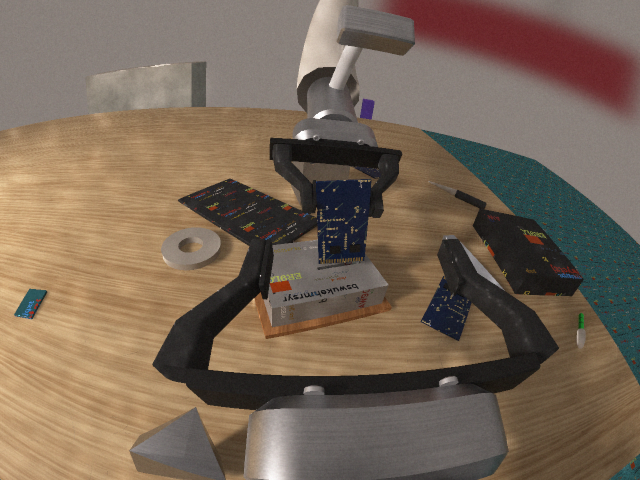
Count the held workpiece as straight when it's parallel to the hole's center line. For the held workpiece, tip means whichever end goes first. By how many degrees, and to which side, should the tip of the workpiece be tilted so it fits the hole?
7° to the left
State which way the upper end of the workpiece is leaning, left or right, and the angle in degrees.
Left, 7 degrees
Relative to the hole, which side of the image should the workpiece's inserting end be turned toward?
Left
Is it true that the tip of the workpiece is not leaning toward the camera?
Yes
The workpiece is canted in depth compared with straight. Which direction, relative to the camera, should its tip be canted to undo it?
Toward the camera
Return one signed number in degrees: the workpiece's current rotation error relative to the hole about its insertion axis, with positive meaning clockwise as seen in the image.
16
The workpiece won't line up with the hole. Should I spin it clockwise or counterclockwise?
Spin it 16° counterclockwise.
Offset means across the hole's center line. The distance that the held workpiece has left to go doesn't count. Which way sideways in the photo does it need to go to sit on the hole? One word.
left
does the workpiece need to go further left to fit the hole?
yes
